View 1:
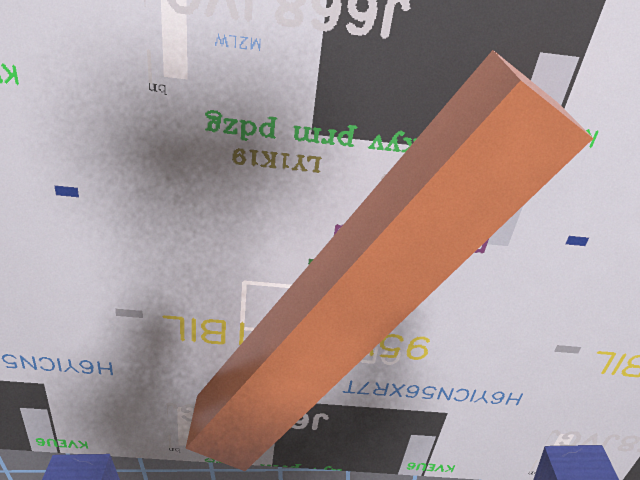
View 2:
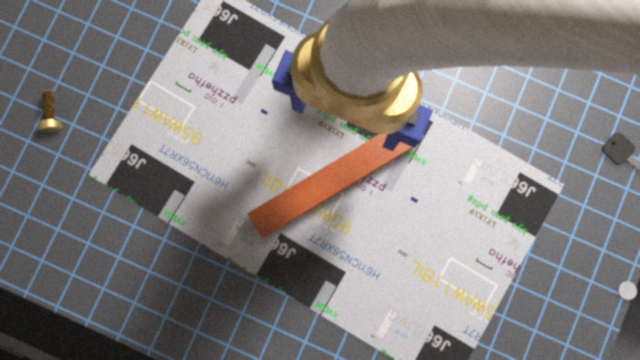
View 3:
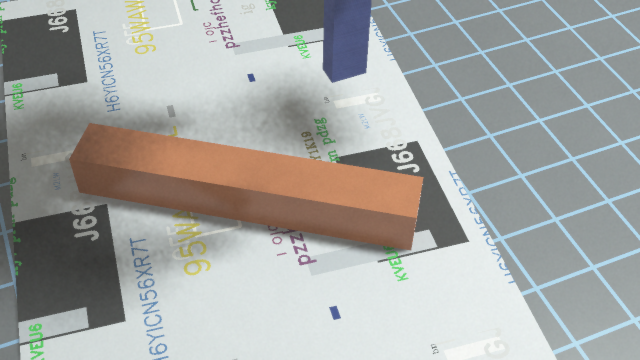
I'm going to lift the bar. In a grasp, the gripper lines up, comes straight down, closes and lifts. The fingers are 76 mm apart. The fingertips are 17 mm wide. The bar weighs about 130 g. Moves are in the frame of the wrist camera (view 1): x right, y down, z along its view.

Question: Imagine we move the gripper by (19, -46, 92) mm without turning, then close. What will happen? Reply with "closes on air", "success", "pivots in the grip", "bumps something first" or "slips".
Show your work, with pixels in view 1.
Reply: Open fingertips: (270, 235) and (488, 231)
Their height above the table: 8 mm
Way in: clear.
The fingers overlap it by 20 mm from their tips.
Width at the pads: 45 mm
Once gripped, the pads press on it about 5° from head-on.
Weight: about 130 g
Center of mass: (346, 298), 29 mm horizontally from the middle of where it's gripped
The pads can hold that.
Answer: success
